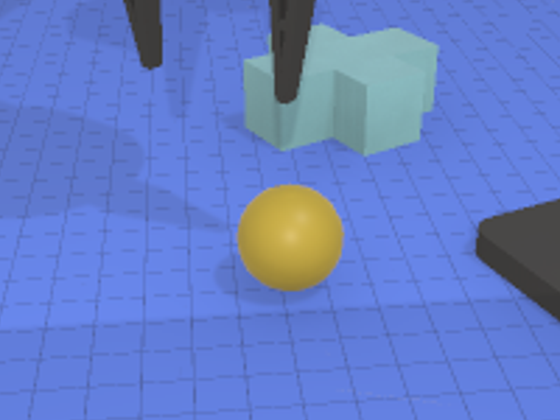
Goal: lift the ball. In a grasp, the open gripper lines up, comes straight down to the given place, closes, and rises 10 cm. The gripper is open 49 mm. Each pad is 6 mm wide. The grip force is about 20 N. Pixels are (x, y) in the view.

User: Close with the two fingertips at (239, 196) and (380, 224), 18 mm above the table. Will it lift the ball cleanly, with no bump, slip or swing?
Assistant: No.
